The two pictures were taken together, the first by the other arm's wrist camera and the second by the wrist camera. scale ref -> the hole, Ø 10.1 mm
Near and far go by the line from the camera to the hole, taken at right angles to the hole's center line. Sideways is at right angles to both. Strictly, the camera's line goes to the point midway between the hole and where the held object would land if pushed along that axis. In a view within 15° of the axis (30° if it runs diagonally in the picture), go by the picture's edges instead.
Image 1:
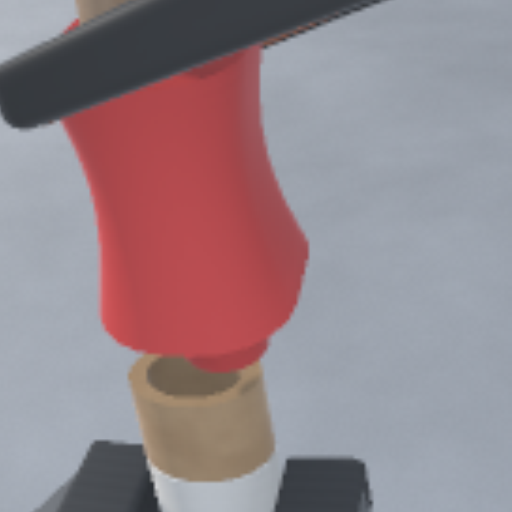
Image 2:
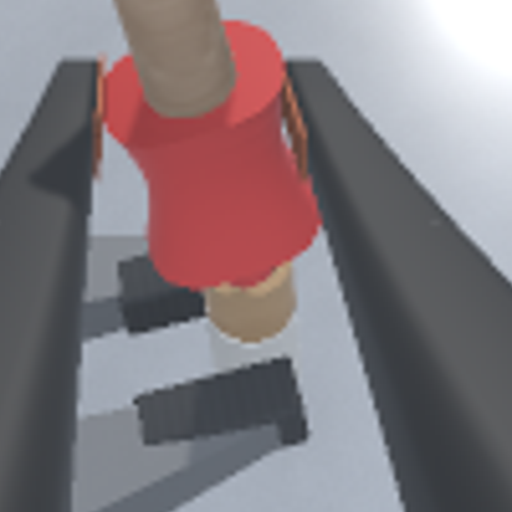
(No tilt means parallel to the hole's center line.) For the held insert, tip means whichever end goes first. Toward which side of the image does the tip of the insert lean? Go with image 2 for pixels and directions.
Right

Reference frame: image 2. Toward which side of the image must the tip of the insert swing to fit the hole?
Left

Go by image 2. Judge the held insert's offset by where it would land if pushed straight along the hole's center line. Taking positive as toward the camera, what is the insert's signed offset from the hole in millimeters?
+3.9 mm

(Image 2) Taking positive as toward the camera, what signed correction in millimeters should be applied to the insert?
-3.9 mm

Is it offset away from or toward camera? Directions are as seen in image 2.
Toward

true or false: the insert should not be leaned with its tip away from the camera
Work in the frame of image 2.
false

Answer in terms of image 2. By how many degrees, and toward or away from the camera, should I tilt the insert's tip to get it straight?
2 degrees, away from the camera.

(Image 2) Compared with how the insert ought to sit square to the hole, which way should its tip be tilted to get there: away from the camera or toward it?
Away from the camera
